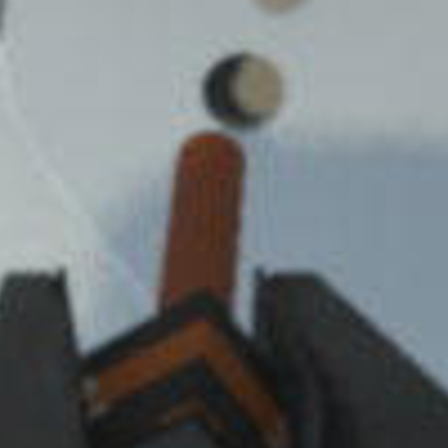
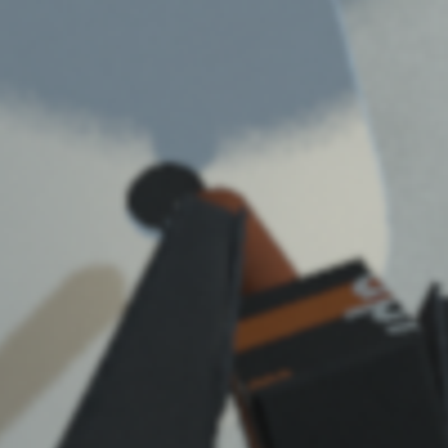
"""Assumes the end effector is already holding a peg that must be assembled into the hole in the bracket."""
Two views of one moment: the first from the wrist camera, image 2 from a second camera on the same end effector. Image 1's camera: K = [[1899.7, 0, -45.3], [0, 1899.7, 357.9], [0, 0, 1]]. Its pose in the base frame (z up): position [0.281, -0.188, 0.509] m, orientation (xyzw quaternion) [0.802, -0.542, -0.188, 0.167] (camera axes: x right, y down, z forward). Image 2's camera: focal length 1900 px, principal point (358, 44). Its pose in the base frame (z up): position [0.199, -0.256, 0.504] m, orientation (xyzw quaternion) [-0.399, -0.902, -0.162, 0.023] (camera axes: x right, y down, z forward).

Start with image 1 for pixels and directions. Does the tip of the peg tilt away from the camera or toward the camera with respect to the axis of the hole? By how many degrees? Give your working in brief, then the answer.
If it were straight, the peg would be seen about 22° from end-on
It's seen about 28° from end-on
Its back end leans 28 - 22 = 6° away from the camera, so its tip points toward the camera
=> Toward, 6°
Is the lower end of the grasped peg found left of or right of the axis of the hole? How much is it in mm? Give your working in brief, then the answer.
Tip at (211, 158), hole at (242, 92)
Gap along the axis ≈ 8.0 mm
Pushed straight in, it lands at (211, 121)
Its miss has a component of 31.5 px left
Scale that way ≈ 12.41 px/mm
Offset = 31.5 / 12.41 = 2.5 mm
=> Left, 2.5 mm
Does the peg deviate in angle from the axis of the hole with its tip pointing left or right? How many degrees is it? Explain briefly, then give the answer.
Tip at (211, 158)
30 mm back along its center line: (187, 375)
If it were straight, that would be at (210, 334)
The difference has a component of 23.3 px left
At about 15.56 px/mm, that's 23.3 / 15.56 = 1.5 mm
Its back end leans asin(1.5 / 30) = 3° that way, so its tip points right
=> Right, 3°
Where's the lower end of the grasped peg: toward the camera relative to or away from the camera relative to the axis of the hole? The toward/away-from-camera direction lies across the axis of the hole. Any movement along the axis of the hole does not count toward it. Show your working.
Image 1: tip at (211, 158), hole at (242, 92)
Image 2: tip at (216, 219), hole at (167, 201)
Let g be the gap along the axis, d the offset away from image 1's camera, and s the offset to the right in image 1
s ≈ -2.5 mm
In image 1 it looks 4.9 mm out along the axis: 0.35 g + 0.94 d + 0.02 s = 4.9
In image 2 it looks 2.1 mm out along the axis: 0.36 g - 0.82 d - 0.45 s = 2.1
Solving: g = 8.0 mm, d = 2.3 mm
=> Away
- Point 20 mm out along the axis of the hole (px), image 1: (246, 189)
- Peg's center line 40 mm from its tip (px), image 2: (344, 419)
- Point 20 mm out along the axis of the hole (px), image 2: (189, 303)
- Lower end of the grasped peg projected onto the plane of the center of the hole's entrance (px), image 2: (206, 182)
